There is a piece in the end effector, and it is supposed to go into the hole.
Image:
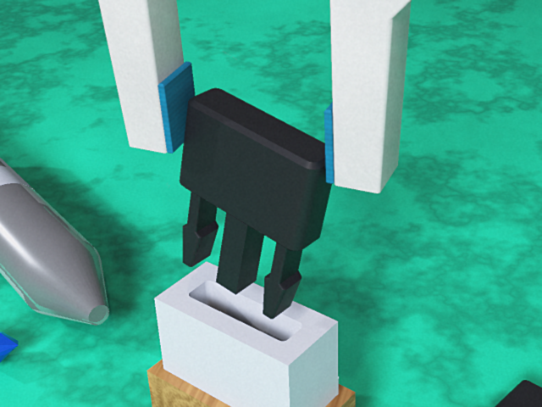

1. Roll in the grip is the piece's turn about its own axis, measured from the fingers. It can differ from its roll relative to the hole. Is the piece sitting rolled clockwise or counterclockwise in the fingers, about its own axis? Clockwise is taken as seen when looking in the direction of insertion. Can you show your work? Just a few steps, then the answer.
Across its bottom, its midline runs from (191, 255) to (282, 312)
Square in the fingers, that would run from (184, 261) to (288, 305)
So it's rolled about 13° clockwise
Answer: Clockwise
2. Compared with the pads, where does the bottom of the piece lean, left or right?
Left
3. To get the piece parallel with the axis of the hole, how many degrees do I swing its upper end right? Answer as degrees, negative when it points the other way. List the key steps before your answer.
Bottom at (235, 283)
30 mm back along its center line: (253, 176)
If it were straight, that would be at (227, 171)
The difference has a component of 25.6 px right
At about 4.64 px/mm, that's 25.6 / 4.64 = 5.5 mm
Its upper end leans asin(5.5 / 30) = 11° that way, so its bottom points left
Answer: -11
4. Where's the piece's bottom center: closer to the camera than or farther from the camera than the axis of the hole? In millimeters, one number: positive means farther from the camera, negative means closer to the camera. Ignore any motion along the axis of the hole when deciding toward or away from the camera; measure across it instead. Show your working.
Bottom at (235, 283), hole at (244, 309)
Gap along the axis ≈ 12.6 mm
Pushed straight in, it lands at (238, 325)
Its miss has a component of 15.5 px closer to the camera
Scale that way ≈ 2.59 px/mm
Offset = 15.5 / 2.59 = 6.0 mm
Answer: -6.0
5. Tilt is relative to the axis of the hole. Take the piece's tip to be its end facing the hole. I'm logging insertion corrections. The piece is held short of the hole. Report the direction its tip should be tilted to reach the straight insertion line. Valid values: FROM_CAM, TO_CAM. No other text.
TO_CAM
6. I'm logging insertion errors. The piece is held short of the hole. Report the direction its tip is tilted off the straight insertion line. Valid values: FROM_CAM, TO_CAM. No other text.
FROM_CAM
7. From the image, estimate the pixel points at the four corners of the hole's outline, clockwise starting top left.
(186, 295), (208, 279), (305, 324), (283, 342)
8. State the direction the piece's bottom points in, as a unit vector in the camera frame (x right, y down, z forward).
[-0.15, 0.81, 0.57]
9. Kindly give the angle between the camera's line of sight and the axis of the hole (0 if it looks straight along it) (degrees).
52
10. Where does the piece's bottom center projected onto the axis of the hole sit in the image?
(241, 267)
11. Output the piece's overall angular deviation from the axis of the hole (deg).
11
